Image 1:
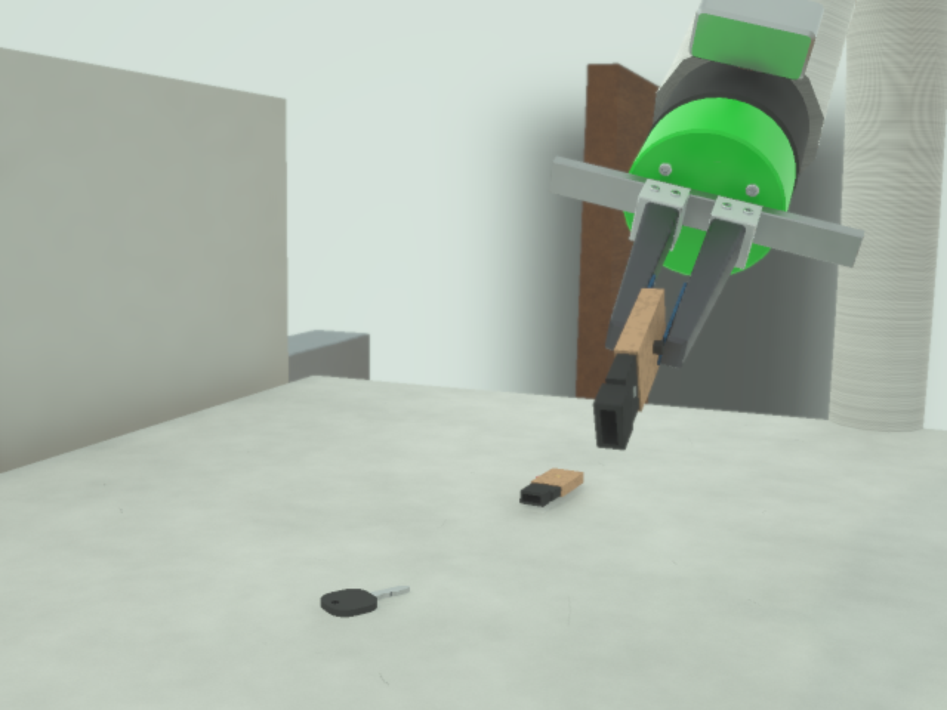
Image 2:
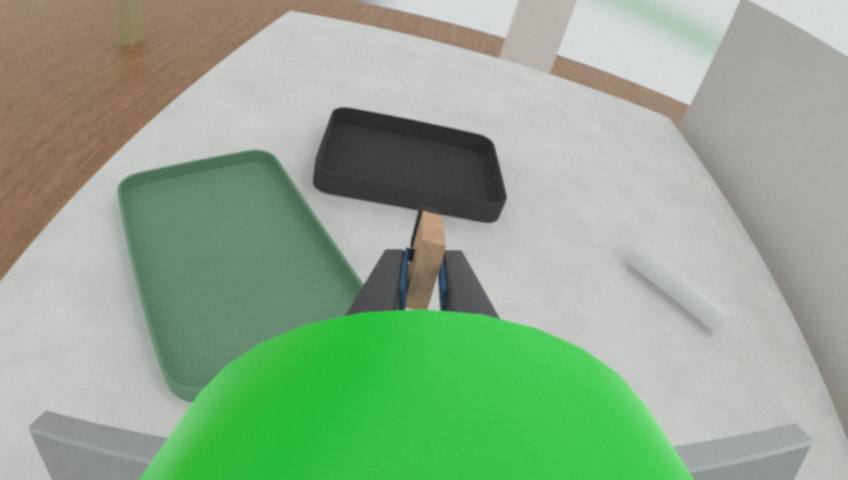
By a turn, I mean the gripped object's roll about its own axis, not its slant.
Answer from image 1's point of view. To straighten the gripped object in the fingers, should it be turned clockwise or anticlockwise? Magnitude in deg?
Clockwise, 14 degrees
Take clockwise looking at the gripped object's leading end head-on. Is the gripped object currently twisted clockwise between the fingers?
No
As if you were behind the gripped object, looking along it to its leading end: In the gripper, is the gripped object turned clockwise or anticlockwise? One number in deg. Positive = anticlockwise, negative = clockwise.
-14
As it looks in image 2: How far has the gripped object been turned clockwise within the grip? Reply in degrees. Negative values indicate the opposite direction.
14
